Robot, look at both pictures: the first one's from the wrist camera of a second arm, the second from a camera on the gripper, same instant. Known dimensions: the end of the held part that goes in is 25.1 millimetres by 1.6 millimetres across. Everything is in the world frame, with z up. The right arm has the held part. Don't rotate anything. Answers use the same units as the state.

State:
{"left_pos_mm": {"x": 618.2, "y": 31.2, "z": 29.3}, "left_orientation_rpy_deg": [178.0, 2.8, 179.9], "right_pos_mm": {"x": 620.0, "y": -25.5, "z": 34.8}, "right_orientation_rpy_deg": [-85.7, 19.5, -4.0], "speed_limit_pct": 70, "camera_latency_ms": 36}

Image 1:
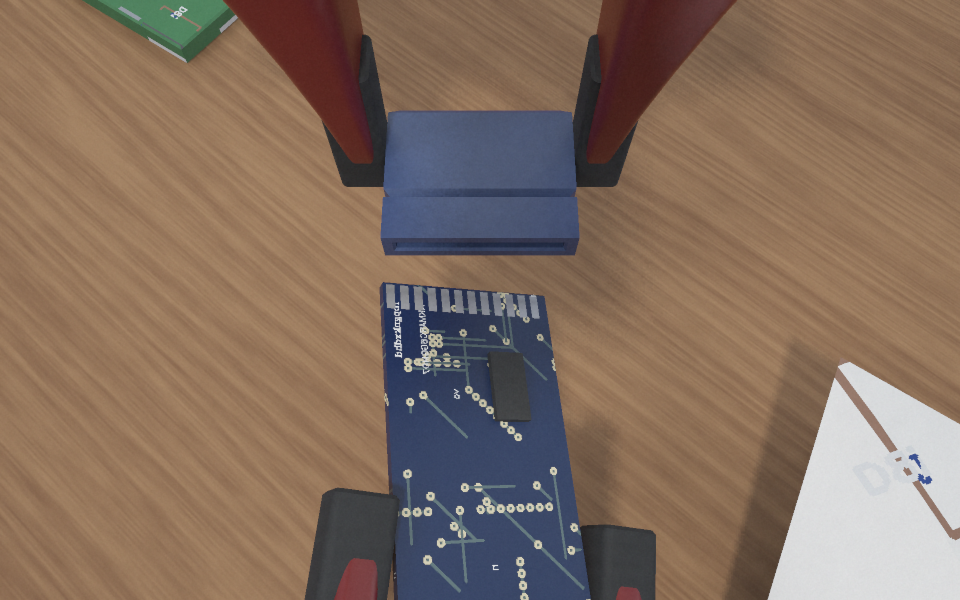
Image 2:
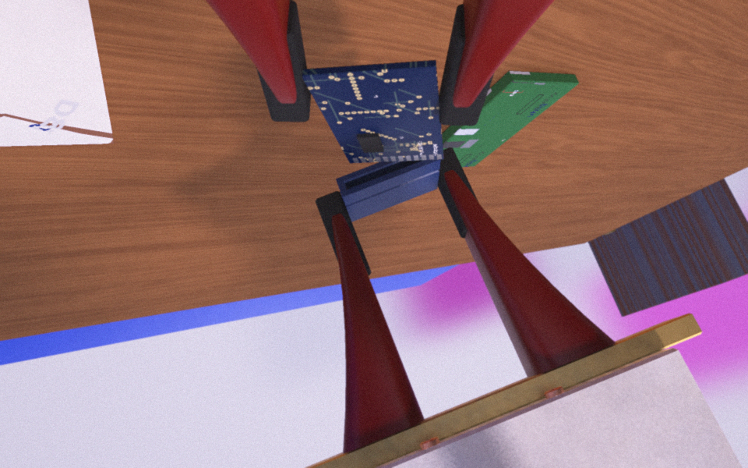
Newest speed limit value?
70%
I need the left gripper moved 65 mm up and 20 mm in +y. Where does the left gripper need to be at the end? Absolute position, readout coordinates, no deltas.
{"x": 618.2, "y": 51.2, "z": 94.3}
